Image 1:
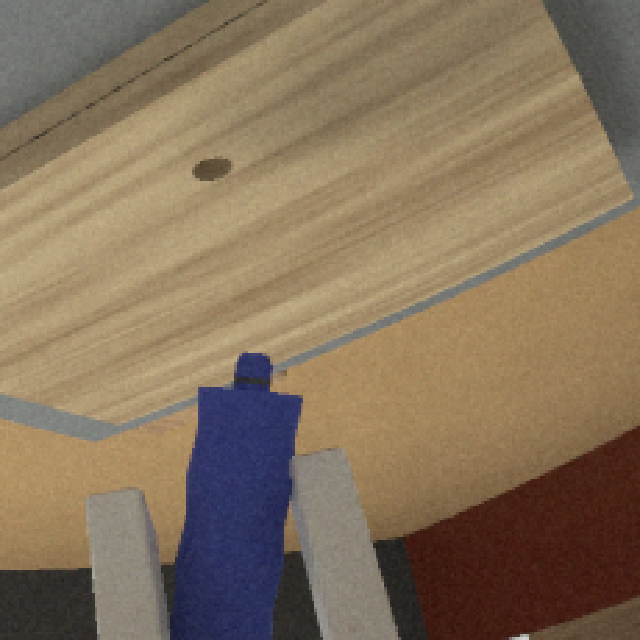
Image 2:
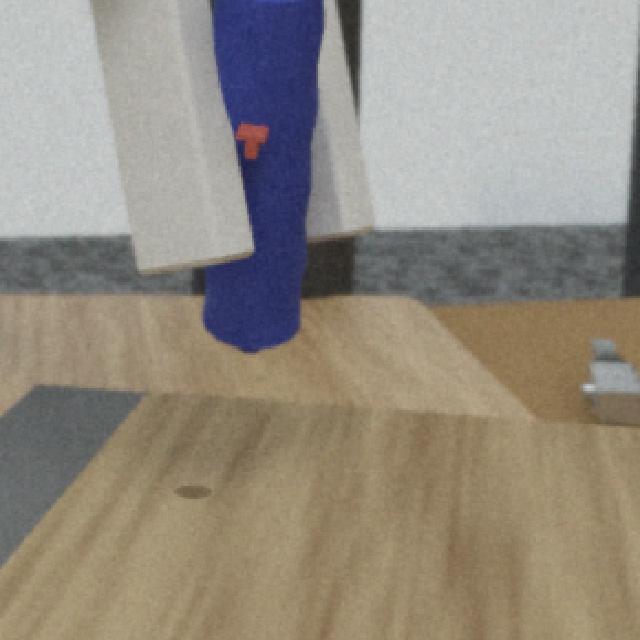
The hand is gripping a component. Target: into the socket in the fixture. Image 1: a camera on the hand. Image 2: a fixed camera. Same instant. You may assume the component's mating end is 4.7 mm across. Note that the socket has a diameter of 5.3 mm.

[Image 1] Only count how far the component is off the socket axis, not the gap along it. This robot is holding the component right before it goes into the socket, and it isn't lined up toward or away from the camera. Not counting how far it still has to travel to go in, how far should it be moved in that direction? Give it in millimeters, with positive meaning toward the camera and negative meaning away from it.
+9 mm
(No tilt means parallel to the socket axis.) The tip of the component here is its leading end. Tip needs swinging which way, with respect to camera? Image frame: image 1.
Away from the camera.
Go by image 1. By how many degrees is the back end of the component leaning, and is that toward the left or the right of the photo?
19°, toward the left.
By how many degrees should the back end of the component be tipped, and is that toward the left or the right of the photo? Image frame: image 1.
19°, toward the right.
